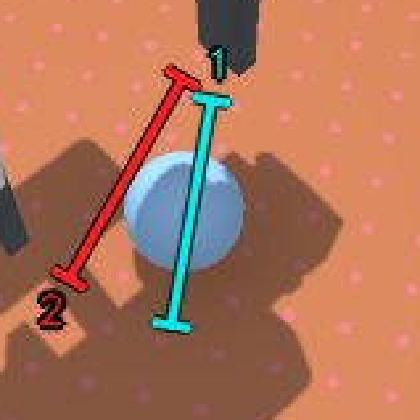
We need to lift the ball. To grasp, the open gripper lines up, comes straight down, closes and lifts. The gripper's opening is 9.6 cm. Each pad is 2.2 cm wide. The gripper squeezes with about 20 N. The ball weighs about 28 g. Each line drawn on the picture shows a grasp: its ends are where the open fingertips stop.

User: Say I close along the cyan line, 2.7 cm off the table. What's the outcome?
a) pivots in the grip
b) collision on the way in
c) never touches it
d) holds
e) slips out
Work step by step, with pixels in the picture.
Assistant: Open fingertips: (171, 325) and (211, 100)
Way in: clear.
The fingers overlap it by 1.8 cm from their tips.
Width at the pads: 4.3 cm
Once gripped, the pads press on it about 10° from head-on.
Weight: about 28 g
Center of mass: (184, 211), 0.3 cm horizontally from the middle of where it's gripped
The pads can hold that.
Answer: d
